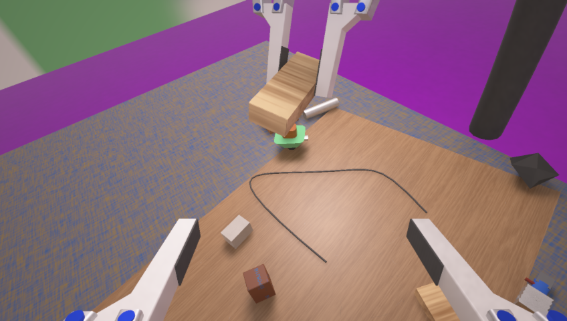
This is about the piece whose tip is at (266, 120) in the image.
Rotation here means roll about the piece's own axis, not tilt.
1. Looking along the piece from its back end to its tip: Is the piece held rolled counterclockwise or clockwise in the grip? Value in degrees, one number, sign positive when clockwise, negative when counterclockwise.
-16
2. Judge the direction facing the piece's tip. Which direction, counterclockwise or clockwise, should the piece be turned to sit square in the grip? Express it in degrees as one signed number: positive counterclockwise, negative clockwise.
16
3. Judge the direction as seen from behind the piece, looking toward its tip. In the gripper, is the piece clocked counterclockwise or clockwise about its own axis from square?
counterclockwise
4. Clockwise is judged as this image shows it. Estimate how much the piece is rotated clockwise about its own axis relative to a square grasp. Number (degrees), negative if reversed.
16
